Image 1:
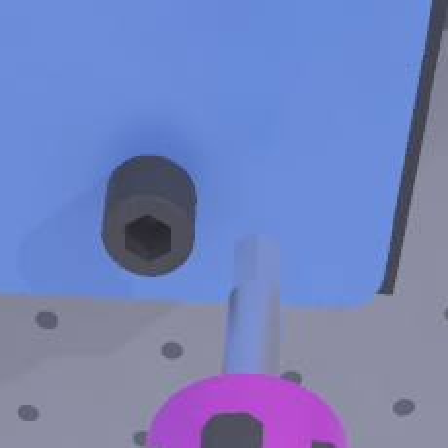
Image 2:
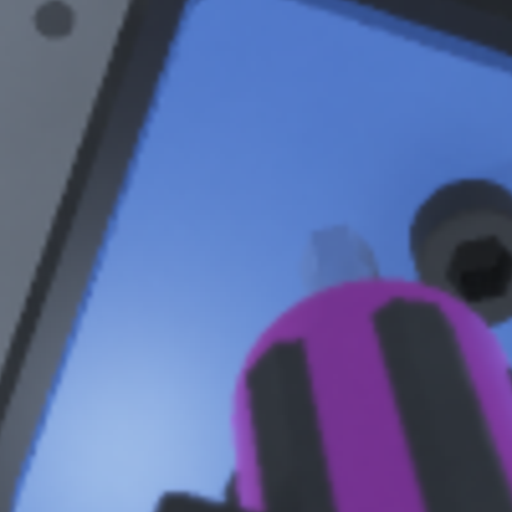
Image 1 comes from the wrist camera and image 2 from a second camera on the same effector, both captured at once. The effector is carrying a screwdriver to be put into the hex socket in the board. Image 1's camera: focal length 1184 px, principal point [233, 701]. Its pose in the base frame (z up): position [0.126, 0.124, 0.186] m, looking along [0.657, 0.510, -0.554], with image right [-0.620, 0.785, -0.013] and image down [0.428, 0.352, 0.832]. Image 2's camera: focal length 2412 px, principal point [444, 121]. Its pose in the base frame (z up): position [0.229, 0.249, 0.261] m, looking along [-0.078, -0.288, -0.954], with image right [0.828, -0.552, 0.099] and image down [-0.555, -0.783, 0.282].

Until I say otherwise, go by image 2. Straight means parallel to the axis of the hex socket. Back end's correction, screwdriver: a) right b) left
b

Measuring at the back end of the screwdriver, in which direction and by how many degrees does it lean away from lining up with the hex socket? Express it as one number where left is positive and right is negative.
-1.7°

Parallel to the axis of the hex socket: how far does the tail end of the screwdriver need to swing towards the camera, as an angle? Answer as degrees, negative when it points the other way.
+1.0

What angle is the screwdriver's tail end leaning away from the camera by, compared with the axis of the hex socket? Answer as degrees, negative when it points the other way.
+1.0

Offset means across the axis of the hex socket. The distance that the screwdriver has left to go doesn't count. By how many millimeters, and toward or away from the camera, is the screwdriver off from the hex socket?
6.3 mm toward the camera.

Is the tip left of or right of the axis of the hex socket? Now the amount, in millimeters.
left, 12.6 mm
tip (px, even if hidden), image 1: [258, 252]
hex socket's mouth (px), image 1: [147, 238]
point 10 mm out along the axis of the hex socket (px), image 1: [143, 288]
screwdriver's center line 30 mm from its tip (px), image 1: [248, 421]
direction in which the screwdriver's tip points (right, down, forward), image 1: [0.05, -0.83, 0.55]
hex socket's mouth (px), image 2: [481, 269]
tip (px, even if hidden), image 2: [335, 255]
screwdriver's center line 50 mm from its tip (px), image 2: [397, 501]
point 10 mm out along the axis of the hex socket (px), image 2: [494, 308]
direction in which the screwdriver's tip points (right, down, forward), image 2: [-0.13, -0.29, 0.95]
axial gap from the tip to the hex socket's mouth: 4.2 mm
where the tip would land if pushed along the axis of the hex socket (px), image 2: [332, 240]
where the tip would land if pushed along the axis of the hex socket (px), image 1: [258, 232]
